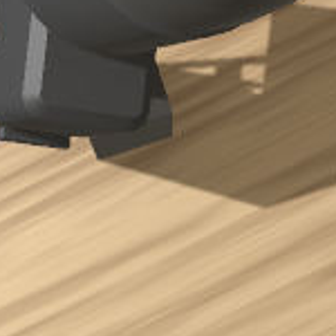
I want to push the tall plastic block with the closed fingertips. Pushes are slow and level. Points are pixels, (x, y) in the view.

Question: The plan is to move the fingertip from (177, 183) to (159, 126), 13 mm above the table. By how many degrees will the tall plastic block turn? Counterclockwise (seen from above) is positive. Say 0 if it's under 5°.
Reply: 20
